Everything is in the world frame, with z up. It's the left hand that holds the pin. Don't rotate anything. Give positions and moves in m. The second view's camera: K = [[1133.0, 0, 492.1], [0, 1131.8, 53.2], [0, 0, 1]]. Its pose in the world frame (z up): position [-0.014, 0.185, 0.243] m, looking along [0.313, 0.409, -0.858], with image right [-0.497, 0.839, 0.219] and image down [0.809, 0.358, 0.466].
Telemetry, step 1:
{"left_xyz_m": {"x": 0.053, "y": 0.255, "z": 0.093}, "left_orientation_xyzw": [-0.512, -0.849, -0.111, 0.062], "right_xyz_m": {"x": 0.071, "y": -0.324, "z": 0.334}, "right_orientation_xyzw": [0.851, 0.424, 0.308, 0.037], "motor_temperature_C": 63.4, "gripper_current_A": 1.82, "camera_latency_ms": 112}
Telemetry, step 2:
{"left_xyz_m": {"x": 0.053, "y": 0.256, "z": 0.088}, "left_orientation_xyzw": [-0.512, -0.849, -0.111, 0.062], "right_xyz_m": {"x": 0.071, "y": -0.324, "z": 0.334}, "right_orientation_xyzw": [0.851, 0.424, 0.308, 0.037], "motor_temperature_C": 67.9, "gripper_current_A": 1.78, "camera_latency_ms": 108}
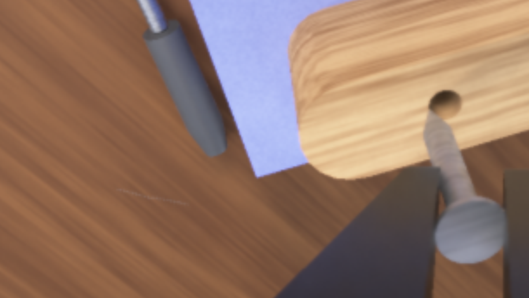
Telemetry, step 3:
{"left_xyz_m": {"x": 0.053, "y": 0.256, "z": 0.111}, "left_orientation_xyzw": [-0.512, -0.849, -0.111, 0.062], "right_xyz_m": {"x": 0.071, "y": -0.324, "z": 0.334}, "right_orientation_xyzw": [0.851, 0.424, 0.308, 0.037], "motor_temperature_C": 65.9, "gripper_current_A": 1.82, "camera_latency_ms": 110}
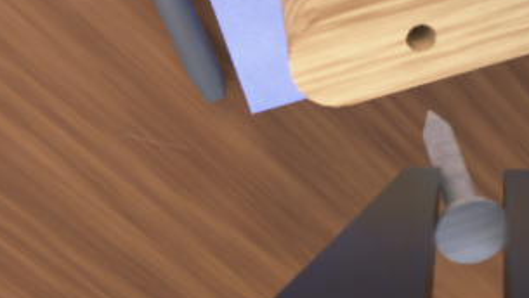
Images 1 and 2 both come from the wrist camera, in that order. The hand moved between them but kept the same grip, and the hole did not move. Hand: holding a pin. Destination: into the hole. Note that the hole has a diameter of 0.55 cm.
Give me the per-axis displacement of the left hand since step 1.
{"x": 0.000, "y": 0.001, "z": 0.018}

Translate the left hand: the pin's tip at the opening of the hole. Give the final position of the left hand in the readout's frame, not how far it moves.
{"x": 0.052, "y": 0.259, "z": 0.086}
